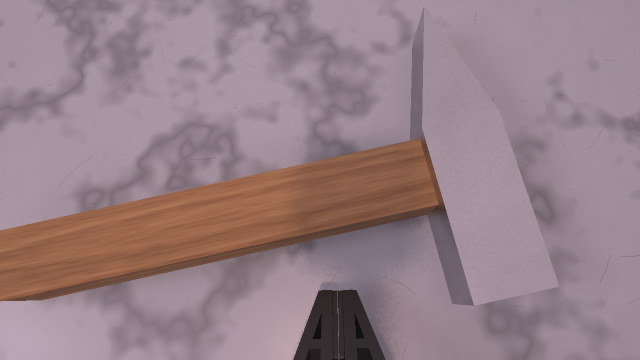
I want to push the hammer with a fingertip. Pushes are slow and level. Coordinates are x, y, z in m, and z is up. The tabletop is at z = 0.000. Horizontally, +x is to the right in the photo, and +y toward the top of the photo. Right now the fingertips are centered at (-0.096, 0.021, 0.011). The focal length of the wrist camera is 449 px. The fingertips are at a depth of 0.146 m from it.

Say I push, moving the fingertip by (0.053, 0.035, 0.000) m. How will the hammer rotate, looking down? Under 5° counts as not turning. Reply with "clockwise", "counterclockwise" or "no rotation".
counterclockwise

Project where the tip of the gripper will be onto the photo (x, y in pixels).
(492, 202)

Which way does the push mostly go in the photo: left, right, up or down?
right

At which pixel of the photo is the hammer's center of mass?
(442, 181)
